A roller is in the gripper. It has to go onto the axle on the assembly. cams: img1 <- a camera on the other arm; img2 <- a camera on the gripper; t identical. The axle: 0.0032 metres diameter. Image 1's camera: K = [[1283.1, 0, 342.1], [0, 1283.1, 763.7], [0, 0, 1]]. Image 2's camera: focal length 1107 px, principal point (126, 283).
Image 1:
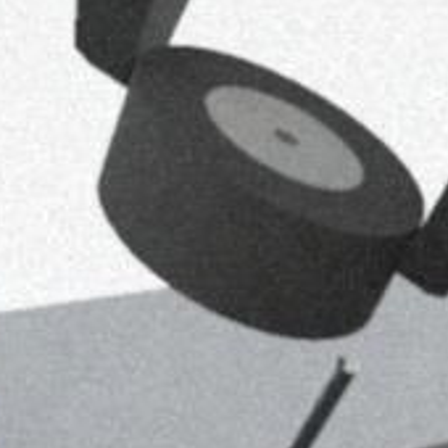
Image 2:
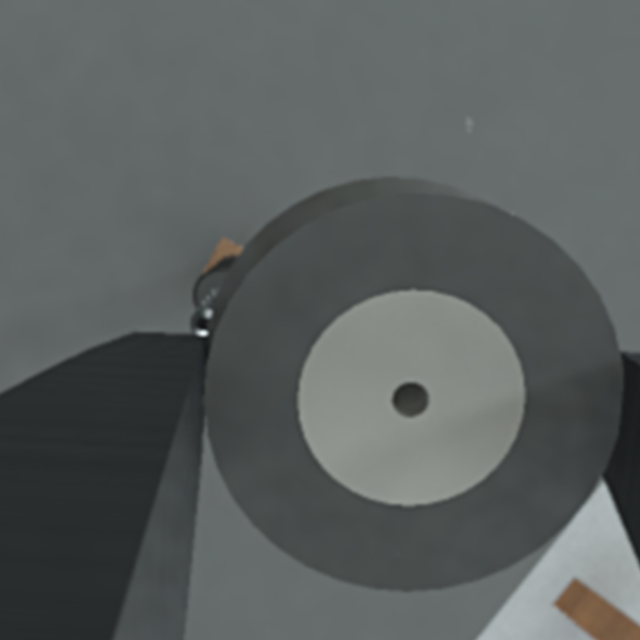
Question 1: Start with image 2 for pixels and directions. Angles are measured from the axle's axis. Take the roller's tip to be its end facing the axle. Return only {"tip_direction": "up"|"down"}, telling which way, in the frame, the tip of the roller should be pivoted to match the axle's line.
{"tip_direction": "down"}
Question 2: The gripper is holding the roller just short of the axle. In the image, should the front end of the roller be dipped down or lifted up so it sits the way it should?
down
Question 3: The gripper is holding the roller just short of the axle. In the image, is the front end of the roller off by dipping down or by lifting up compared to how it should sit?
up
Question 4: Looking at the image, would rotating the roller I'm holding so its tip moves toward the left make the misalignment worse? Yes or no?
Yes
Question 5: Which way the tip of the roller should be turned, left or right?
It should be turned to the right.
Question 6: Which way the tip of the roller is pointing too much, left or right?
It points too much to the left.
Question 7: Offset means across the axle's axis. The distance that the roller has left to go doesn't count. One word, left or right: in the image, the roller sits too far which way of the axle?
right
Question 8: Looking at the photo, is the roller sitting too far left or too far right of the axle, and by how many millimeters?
Too far right, 18.9 mm
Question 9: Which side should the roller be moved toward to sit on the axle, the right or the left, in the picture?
left
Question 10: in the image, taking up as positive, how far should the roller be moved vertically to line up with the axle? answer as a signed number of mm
+2.9 mm
